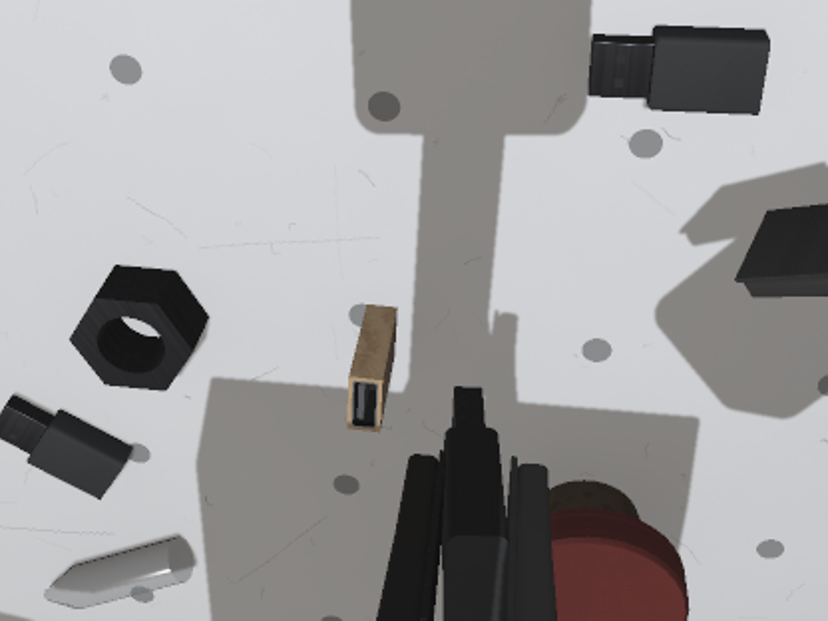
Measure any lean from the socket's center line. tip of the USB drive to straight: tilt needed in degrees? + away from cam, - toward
-5°
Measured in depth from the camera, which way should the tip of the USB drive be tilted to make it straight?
Toward the camera
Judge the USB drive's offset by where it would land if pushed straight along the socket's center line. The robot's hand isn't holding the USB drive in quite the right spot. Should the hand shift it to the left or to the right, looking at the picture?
It should shift it to the left.
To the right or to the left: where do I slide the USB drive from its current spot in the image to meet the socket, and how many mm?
To the left, 18.8 mm
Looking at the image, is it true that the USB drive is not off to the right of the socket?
No
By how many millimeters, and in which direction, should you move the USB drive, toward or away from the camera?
44.4 mm away from the camera
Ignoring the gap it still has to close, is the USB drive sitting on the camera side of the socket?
Yes
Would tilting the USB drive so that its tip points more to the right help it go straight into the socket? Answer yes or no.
yes
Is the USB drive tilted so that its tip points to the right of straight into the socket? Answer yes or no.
no
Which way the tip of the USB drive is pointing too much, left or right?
It points too much to the left.
